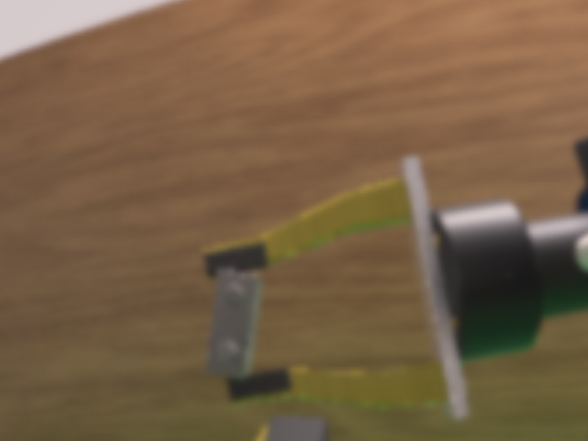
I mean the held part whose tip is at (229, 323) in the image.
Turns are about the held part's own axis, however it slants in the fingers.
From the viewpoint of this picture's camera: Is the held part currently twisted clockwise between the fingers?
Yes

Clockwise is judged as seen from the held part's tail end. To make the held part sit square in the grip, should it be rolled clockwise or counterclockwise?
Clockwise

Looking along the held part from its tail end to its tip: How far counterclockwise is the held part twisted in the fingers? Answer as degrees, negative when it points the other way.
19
